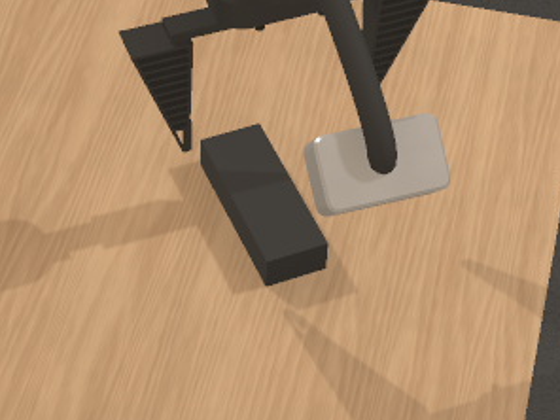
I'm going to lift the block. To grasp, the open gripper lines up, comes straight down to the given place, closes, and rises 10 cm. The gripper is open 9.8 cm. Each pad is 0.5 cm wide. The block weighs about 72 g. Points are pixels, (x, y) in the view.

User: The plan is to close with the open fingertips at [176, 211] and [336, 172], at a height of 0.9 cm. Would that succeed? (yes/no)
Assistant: yes
